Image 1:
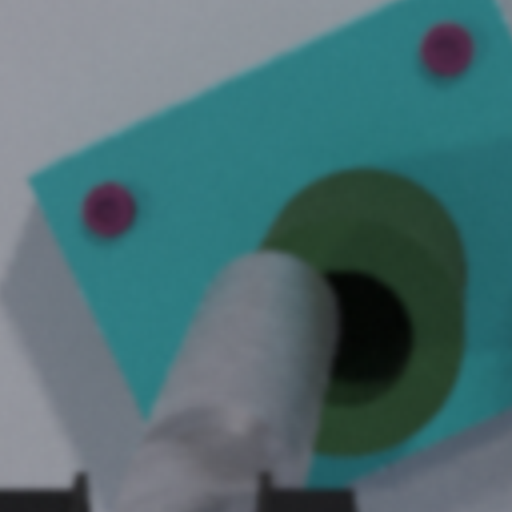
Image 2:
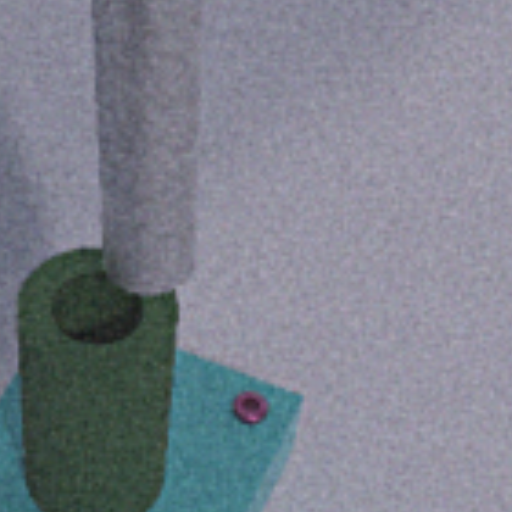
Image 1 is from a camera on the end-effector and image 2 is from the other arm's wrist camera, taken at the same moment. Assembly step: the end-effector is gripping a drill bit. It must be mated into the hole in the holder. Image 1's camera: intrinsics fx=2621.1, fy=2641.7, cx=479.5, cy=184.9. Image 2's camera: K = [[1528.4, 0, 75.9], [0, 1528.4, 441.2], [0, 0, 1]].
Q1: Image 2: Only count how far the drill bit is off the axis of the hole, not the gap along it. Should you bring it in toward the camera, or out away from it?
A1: In toward the camera
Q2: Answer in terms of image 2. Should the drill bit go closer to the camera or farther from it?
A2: Closer
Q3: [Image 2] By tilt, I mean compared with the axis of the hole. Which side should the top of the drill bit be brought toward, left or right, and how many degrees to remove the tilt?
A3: Right, 3°
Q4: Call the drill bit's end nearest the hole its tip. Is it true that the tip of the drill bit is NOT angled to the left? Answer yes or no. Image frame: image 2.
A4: yes
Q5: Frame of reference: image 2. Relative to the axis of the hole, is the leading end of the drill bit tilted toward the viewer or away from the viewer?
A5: toward
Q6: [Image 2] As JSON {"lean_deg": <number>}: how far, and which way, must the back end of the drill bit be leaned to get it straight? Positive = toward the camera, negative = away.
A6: {"lean_deg": 3}
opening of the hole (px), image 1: (344, 338)
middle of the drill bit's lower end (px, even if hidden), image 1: (270, 317)
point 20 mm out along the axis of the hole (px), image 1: (329, 391)
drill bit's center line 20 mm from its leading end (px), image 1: (245, 391)
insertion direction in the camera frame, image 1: [0.00, -0.12, 0.99]
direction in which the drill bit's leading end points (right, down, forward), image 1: [0.00, -0.19, 0.98]
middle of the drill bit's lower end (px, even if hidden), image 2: (149, 266)
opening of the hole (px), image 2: (97, 307)
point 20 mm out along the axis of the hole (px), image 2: (99, 178)
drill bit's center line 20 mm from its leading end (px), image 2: (148, 121)
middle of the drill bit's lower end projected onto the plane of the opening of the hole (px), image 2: (147, 298)
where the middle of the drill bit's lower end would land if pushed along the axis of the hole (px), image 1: (275, 304)
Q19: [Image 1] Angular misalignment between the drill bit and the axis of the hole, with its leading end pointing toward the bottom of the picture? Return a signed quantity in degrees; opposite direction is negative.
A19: -4
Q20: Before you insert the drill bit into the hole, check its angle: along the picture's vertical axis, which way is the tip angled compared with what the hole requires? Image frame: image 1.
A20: Up
